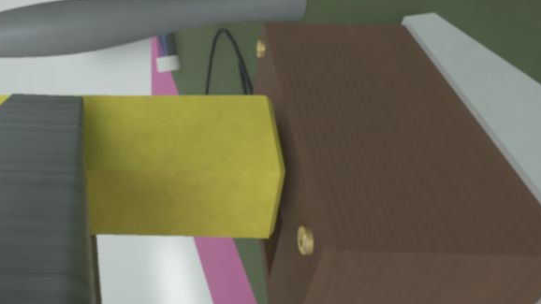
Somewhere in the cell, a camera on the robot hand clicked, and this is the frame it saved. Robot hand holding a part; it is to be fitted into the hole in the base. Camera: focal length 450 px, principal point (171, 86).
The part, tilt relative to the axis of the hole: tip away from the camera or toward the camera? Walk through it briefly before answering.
If it were straight, the part would be seen about 79° from end-on
It's seen about 81° from end-on
Its back end leans 81 - 79 = 2° away from the camera, so its tip points toward the camera
Answer: toward

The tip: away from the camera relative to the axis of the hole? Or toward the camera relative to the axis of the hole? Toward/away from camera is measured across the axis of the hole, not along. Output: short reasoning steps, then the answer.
Tip at (272, 165), hole at (268, 212)
Gap along the axis ≈ 2.0 mm
Pushed straight in, it lands at (281, 166)
Its miss has a component of 14.2 px toward the camera
Scale that way ≈ 0.85 px/mm
Offset = 14.2 / 0.85 = 16.7 mm
Answer: toward

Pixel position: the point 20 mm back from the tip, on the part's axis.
(184, 164)

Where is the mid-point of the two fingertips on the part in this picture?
(57, 146)

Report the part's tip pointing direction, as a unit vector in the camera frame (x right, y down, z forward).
[1.00, 0.00, -0.05]
